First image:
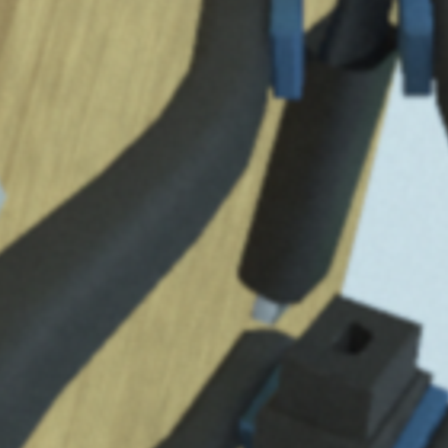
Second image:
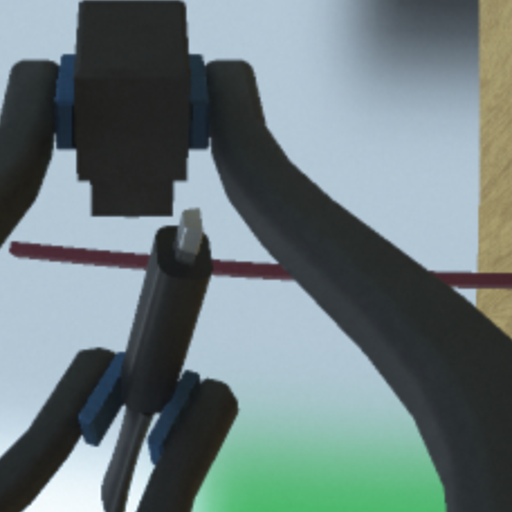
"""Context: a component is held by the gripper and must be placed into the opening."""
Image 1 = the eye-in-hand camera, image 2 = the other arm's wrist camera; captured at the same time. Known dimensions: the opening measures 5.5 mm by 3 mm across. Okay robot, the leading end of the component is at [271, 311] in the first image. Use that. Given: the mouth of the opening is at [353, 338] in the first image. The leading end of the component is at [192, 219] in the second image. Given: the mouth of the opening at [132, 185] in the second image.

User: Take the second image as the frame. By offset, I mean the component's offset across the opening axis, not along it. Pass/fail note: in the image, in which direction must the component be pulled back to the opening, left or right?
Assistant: Left

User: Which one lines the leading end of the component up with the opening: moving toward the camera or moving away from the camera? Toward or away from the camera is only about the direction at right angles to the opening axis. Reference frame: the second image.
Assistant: Away

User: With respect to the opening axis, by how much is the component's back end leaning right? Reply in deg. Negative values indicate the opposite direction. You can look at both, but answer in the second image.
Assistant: -10

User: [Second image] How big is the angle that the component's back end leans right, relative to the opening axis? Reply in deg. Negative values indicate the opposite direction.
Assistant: -10
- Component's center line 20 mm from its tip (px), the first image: [316, 163]
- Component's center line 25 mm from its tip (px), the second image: [157, 344]
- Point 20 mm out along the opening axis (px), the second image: [132, 290]
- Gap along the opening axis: 2.7 mm
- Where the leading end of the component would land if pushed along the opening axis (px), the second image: [193, 204]
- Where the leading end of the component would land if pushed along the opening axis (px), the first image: [269, 331]

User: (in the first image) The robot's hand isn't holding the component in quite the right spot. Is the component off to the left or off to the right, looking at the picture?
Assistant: It's off to the left.

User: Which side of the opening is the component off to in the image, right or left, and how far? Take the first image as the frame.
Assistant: Left, 8.5 mm
